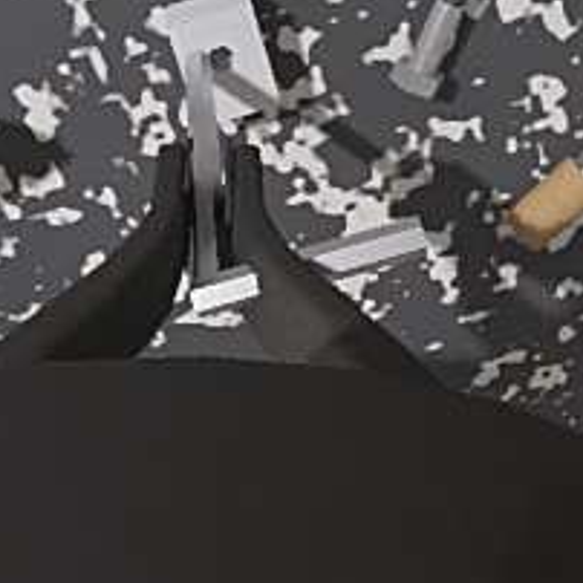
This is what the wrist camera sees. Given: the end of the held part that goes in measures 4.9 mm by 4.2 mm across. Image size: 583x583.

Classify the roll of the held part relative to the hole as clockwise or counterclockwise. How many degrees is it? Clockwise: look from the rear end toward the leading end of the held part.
Can't tell exactly from this view: probably between 3 deg clockwise and 26 deg counterclockwise. A closer look or another angle would help.

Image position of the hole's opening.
(221, 59)

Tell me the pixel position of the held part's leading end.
(197, 60)

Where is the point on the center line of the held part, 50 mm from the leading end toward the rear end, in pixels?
(207, 193)

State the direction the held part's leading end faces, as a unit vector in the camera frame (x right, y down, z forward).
[0.00, -0.54, 0.84]

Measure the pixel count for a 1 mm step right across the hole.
5.3

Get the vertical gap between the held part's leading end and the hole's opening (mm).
0.2 mm

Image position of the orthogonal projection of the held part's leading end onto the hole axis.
(221, 59)

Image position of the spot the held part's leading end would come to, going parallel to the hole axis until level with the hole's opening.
(197, 60)

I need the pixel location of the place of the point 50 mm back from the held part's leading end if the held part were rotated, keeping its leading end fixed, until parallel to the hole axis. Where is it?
(204, 193)
